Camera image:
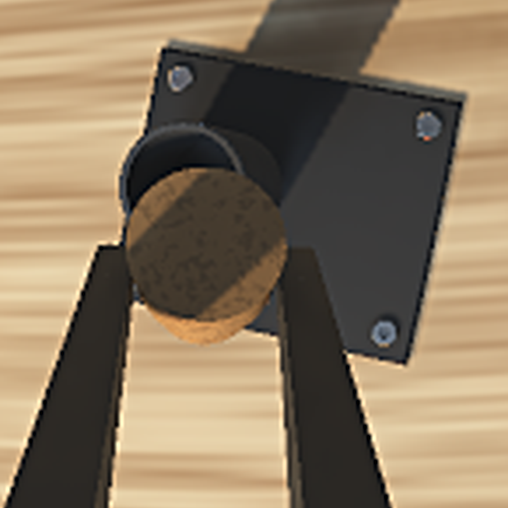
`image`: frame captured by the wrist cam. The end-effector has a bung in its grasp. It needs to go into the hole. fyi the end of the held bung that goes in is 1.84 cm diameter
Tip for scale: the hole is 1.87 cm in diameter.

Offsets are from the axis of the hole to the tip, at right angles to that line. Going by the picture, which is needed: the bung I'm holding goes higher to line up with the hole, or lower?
higher
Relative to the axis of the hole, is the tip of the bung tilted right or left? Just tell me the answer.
left
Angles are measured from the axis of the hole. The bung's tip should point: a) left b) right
b
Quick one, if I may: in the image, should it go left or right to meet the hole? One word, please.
left
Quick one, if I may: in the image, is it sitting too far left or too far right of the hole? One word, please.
right
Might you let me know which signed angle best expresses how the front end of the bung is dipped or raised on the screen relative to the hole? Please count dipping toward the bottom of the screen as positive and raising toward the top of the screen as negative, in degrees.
+17°
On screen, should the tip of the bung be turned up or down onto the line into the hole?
up
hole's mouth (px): [181, 186]
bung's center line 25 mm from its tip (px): [205, 249]
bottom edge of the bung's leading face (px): [204, 344]
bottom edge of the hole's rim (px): [181, 244]
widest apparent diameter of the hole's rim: 115 px
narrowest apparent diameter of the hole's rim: 111 px
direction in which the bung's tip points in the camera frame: [0.07, 0.45, 0.89]
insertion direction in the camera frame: [0.30, 0.16, 0.94]
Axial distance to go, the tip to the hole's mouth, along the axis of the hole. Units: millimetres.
Hard to tell when looking along the axis: about 12 to 32 mm. A look from the side would settle it.
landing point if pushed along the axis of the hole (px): [234, 283]
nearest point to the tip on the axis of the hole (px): [146, 186]
